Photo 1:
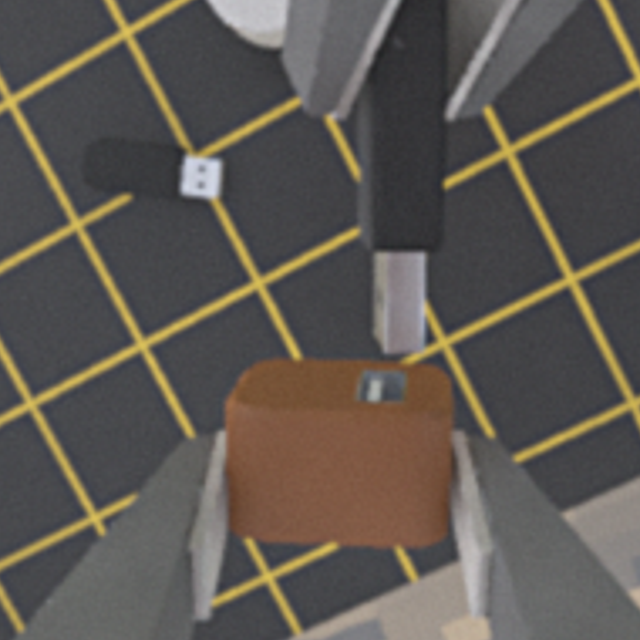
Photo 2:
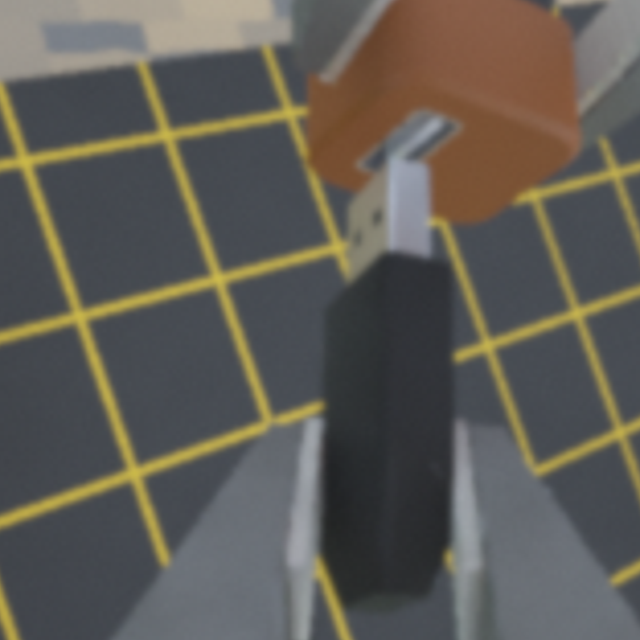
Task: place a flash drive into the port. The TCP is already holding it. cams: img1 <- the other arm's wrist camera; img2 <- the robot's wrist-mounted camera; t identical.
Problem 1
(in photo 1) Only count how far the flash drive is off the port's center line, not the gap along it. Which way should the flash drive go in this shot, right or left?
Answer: It should go left.
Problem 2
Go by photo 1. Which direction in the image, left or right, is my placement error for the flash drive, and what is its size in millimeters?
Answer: Right, 2 mm
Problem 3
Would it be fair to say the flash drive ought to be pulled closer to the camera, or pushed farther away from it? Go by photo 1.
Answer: pulled
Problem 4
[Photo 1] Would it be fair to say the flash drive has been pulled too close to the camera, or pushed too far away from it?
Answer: pushed
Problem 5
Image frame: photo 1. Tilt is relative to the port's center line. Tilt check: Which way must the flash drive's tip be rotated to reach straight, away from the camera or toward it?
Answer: The tip must be rotated 3° away from the camera.
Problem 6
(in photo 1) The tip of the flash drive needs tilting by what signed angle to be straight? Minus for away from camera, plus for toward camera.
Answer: -3°
